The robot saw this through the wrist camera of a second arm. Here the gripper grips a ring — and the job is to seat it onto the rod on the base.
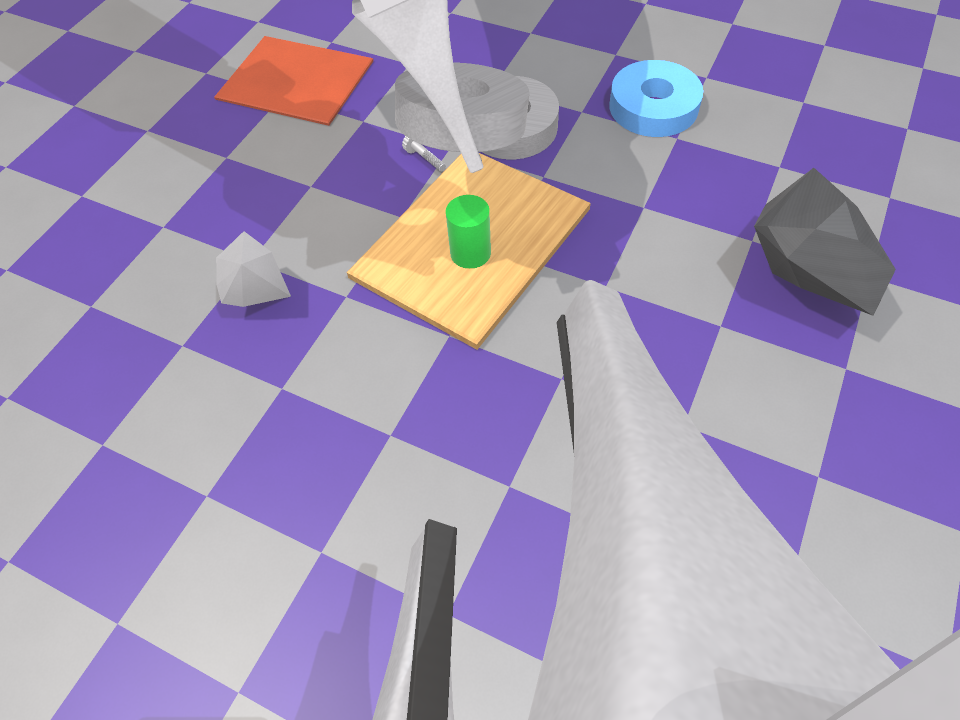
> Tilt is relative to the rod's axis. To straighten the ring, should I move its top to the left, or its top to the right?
Top to the left
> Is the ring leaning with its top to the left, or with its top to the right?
Top to the right
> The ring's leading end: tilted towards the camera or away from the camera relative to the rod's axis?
towards
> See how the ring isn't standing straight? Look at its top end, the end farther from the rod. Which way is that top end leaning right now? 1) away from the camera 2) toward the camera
1
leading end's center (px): (460, 123)
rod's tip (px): (467, 210)
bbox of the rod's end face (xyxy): [445, 194, 489, 227]
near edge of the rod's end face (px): (468, 227)
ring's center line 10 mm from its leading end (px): (462, 94)
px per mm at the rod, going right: 2.6
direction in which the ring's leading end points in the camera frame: [-0.07, 0.75, 0.66]
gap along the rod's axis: 41.8 mm
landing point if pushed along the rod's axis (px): (467, 210)
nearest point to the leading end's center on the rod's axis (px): (460, 123)
